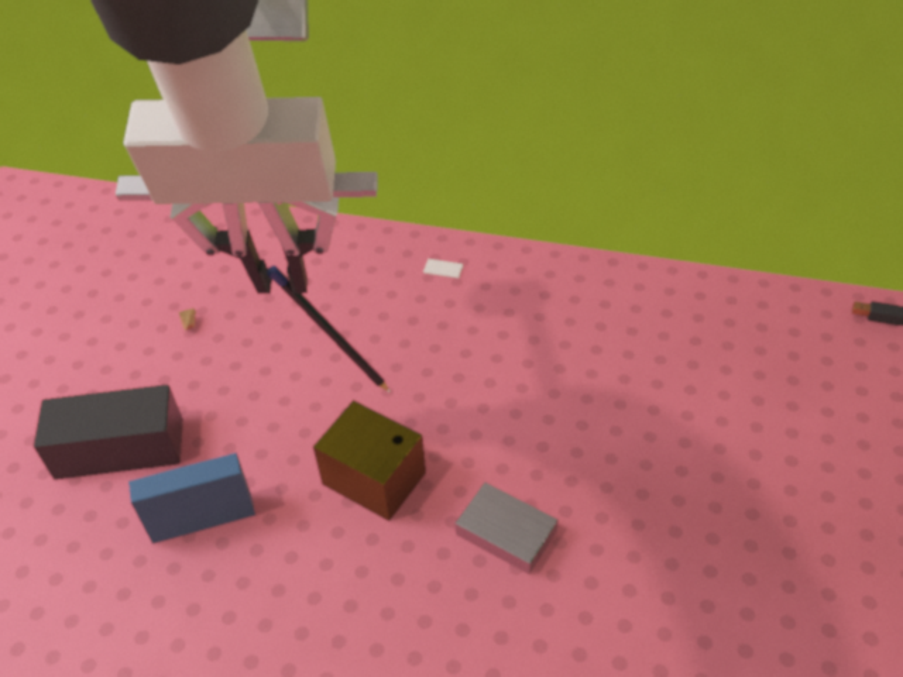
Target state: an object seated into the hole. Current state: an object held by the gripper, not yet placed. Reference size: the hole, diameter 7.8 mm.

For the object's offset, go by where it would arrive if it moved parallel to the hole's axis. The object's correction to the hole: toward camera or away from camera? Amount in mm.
Toward camera, 11.6 mm.
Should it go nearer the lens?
Yes
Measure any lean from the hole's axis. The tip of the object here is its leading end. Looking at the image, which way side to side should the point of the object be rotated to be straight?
Left
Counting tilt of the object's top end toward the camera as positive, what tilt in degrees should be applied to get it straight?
6°
